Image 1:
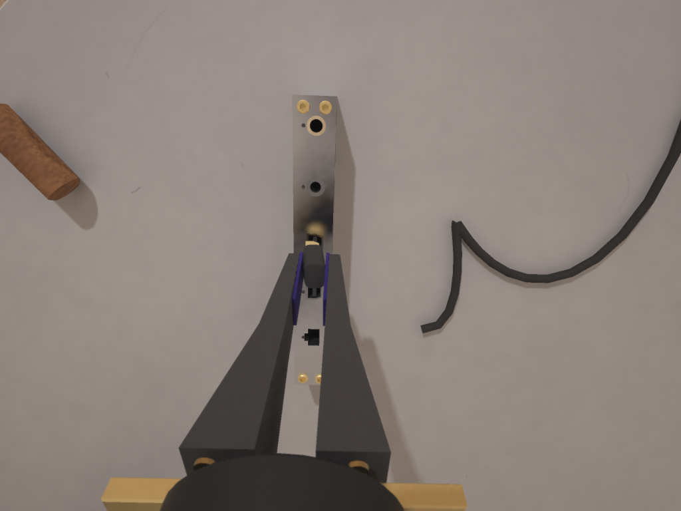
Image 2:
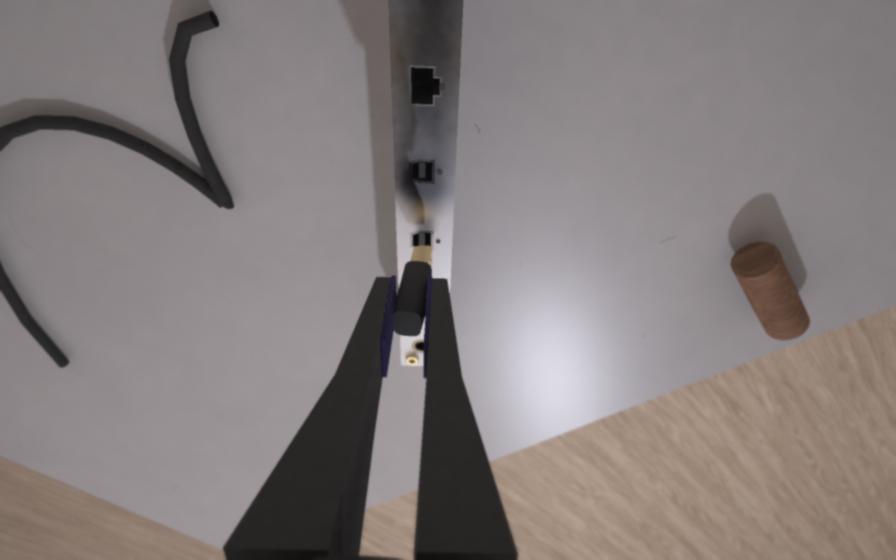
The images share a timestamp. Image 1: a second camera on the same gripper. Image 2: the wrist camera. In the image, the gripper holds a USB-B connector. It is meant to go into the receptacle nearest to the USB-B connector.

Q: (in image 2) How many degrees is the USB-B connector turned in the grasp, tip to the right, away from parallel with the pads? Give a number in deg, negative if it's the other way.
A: +6
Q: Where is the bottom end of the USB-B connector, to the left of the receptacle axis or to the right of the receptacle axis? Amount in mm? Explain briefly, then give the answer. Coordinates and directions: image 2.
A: Tip at (423, 253), receptacle at (421, 240)
Gap along the axis ≈ 8.4 mm
Pushed straight in, it lands at (424, 240)
Its miss has a component of 2.4 px to the right
Scale that way ≈ 2.5 px/mm
Offset = 2.4 / 2.5 = 1.0 mm
Answer: right, 1.0 mm
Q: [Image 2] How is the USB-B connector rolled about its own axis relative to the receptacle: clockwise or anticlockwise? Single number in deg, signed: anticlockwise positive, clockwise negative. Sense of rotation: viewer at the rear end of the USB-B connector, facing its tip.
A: +1
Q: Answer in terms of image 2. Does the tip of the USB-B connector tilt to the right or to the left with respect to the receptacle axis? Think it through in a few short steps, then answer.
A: Tip at (423, 253)
30 mm back along its center line: (410, 307)
If it were straight, that would be at (419, 307)
The difference has a component of 8.5 px to the left
At about 2.86 px/mm, that's 8.5 / 2.86 = 3.0 mm
Its rear end leans asin(3.0 / 30) = 6° that way, so its tip points to the right
Answer: right
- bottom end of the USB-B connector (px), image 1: (312, 247)
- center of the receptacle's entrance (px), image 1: (314, 242)
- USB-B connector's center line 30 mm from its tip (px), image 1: (314, 269)
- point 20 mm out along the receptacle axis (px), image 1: (312, 255)
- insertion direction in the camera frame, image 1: [0.00, -0.37, 0.93]
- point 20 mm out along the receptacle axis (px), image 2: (419, 273)
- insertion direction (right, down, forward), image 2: [0.01, -0.67, 0.75]
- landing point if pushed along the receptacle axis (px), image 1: (313, 242)
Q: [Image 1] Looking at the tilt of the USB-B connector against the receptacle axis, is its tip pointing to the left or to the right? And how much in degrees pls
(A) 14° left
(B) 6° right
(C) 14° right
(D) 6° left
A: D
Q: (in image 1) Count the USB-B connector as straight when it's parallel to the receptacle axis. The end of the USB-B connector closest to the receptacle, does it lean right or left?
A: It leans left.
